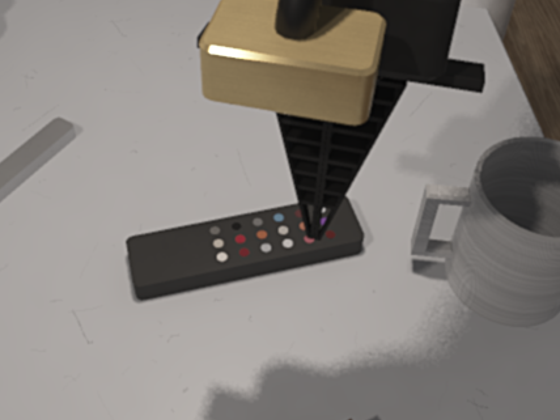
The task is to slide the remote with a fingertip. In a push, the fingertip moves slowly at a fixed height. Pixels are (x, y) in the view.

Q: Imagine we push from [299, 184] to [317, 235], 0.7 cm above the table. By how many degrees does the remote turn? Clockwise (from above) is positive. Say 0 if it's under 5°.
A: 15

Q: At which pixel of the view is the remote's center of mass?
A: [245, 245]

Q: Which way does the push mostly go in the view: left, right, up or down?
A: down
